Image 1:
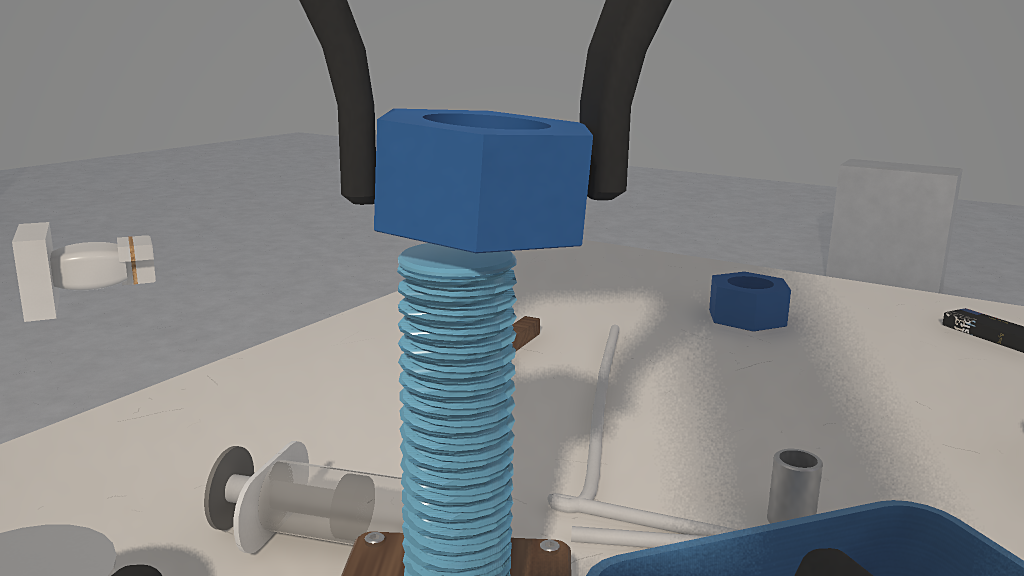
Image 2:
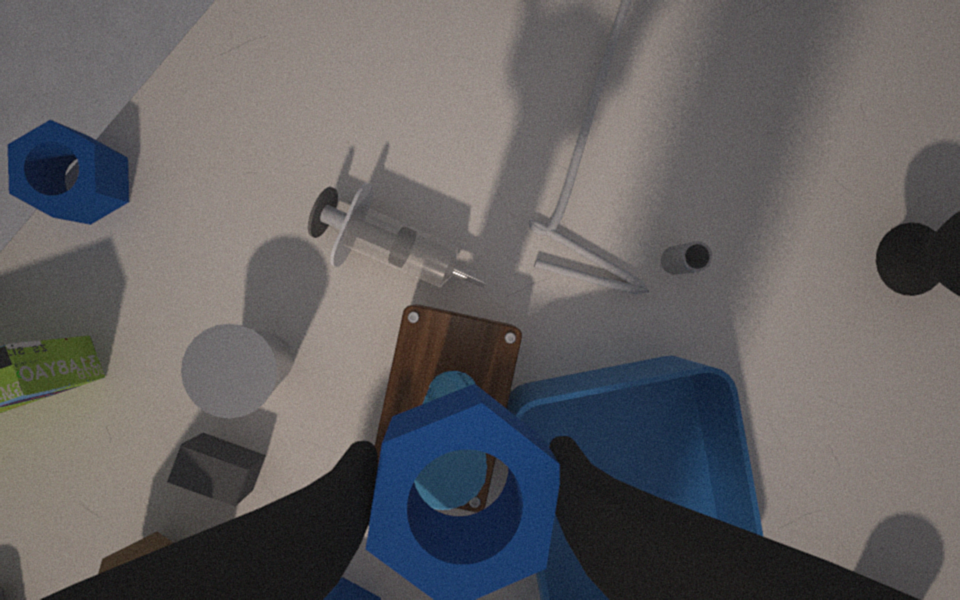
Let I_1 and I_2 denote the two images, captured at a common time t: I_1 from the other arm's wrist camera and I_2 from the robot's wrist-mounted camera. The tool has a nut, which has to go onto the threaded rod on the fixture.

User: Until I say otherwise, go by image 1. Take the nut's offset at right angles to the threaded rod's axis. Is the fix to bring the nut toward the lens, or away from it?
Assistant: Toward the lens, 2.3 mm.

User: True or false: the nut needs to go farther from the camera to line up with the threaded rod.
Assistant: False

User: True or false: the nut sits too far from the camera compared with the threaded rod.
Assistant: True

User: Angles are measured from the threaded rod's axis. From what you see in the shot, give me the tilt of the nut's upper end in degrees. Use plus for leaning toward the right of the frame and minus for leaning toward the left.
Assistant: 3°

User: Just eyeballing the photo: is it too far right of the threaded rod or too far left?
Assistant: It's too far right.
